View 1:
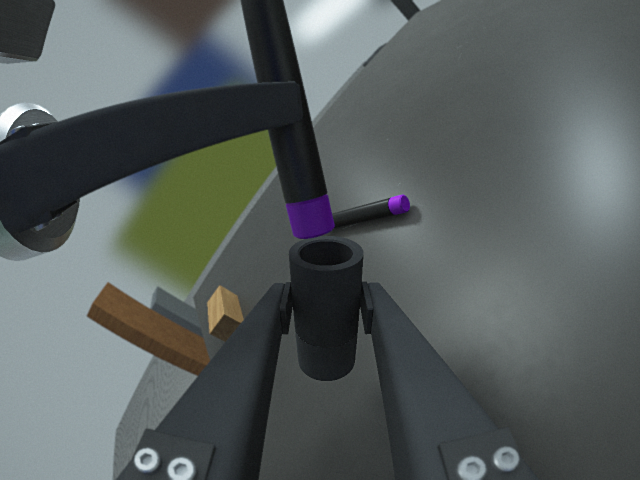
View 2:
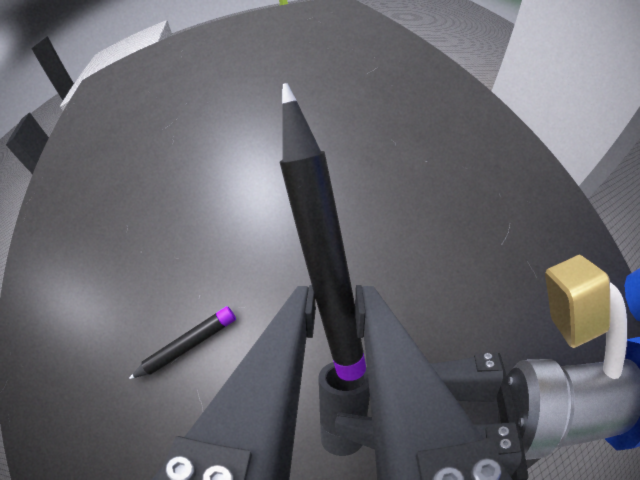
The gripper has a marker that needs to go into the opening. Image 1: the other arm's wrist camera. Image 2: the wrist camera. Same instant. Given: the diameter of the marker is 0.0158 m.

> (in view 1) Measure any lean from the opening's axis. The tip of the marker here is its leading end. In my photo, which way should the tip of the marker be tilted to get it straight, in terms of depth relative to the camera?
Away from the camera

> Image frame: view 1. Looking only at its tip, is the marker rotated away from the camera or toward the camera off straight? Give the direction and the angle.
Toward the camera, 7.9°

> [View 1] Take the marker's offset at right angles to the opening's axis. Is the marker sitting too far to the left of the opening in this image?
Yes

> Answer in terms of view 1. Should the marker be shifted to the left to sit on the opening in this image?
No

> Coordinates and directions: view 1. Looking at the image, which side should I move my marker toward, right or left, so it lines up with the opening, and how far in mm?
Right, 4.4 mm

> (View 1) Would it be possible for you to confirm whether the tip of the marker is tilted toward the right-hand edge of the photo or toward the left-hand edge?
It is tilted toward the right-hand edge.

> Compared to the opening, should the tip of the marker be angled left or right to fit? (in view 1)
Left.

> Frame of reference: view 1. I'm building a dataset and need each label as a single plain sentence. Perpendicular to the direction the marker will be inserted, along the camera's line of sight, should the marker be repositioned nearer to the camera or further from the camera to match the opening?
It should be repositioned further from the camera.
